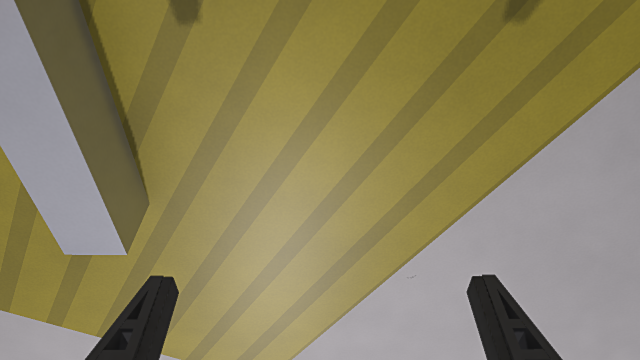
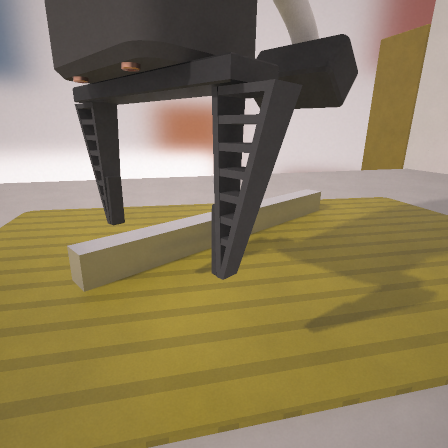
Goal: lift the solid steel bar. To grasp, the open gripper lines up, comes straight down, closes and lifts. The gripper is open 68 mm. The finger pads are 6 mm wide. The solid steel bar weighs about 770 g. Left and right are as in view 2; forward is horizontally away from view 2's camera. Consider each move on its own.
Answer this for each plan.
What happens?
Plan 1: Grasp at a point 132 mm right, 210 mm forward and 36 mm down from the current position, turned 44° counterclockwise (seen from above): It slips out as the fingers close.
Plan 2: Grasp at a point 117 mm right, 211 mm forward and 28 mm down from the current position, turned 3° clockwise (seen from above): It swings in the fingers, since they grip too far from its center of mass.
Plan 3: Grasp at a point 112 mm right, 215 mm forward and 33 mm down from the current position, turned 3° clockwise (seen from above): It swings in the fingers, since they grip too far from its center of mass.
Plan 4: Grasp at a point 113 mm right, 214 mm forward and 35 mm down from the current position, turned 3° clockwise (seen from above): It swings in the fingers, since they grip too far from its center of mass.
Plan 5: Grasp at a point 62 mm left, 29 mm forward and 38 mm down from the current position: The fingers miss it, and close on air.
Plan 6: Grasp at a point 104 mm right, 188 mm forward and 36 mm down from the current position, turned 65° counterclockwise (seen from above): A finger hits the solid steel bar on the way in.
